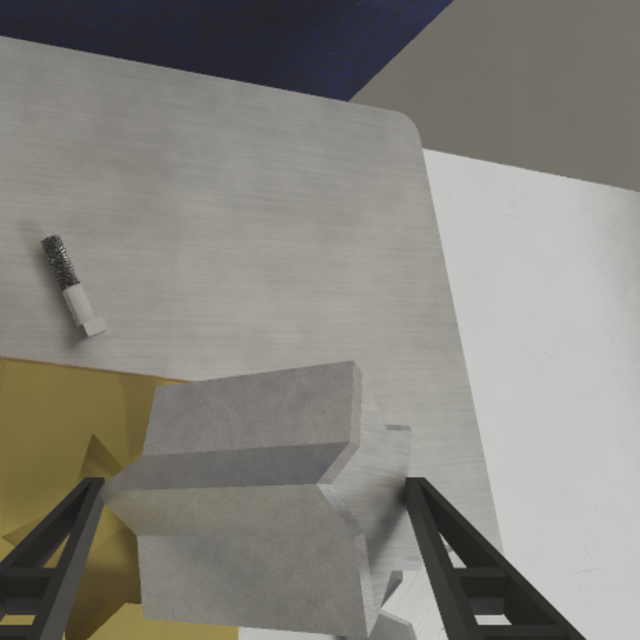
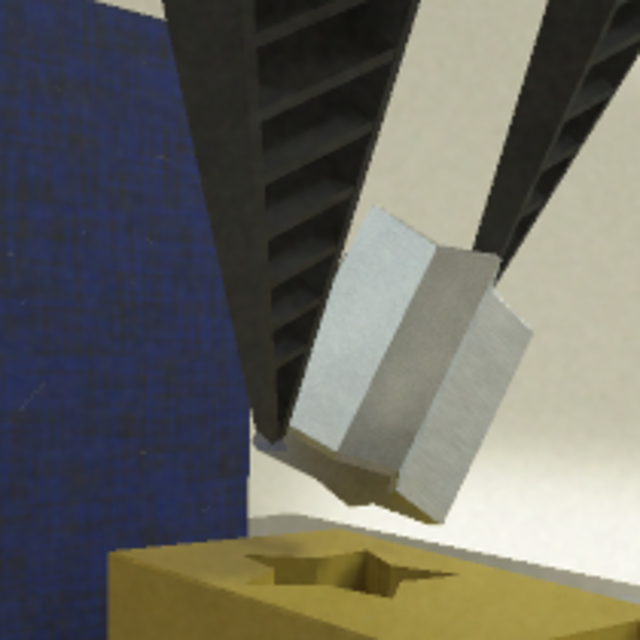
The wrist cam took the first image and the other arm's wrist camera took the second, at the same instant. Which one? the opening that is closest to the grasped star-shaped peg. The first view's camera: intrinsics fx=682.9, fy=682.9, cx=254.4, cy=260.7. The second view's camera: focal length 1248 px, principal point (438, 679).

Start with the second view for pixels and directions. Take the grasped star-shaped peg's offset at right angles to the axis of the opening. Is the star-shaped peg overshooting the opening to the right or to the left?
left

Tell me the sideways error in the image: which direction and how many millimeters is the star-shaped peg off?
Left, 1.0 mm

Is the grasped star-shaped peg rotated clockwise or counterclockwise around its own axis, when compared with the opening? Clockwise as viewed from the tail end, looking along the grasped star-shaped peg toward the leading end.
counterclockwise

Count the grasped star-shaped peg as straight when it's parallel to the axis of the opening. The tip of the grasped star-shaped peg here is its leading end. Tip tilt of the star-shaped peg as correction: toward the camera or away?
As correction, the tip should be tilted 23° away from the camera.

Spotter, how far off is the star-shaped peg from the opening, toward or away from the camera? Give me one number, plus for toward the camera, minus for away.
-10.2 mm

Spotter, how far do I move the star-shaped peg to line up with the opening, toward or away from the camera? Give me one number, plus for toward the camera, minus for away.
+10.2 mm
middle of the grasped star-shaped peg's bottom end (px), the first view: (167, 497)
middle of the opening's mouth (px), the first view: (113, 540)
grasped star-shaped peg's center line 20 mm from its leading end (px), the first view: (250, 494)
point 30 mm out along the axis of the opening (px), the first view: (157, 541)
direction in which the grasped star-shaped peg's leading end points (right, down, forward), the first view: [-0.84, 0.19, 0.50]
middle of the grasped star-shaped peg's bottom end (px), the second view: (340, 478)
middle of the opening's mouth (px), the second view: (341, 571)
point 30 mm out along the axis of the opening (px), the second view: (348, 411)
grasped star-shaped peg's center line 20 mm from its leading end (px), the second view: (383, 388)
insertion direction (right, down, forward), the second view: [-0.06, 0.96, 0.29]
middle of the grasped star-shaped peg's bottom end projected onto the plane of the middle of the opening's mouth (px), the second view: (336, 560)
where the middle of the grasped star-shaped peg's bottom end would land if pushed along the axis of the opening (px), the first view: (143, 500)
